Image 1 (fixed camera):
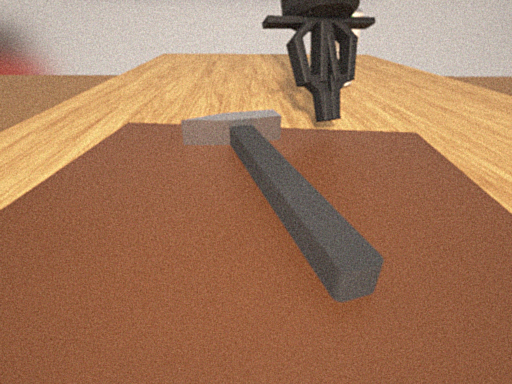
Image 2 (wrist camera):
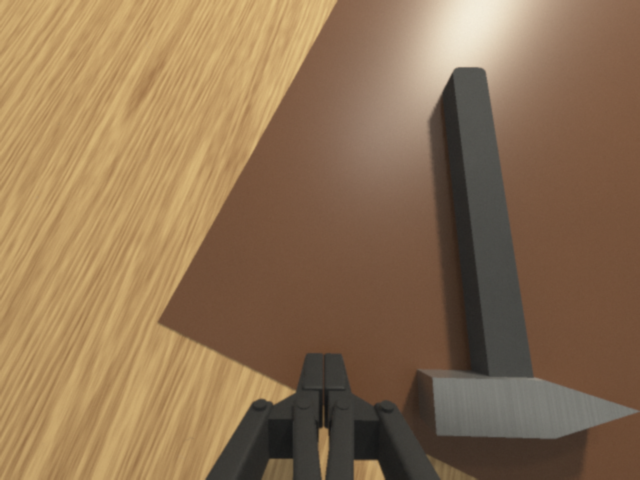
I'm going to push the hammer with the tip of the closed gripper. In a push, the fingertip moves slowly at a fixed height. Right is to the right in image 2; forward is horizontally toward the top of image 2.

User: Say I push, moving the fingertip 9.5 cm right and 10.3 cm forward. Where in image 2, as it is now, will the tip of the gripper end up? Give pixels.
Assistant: (492, 172)

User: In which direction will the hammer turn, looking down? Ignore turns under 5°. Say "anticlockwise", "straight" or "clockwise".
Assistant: clockwise
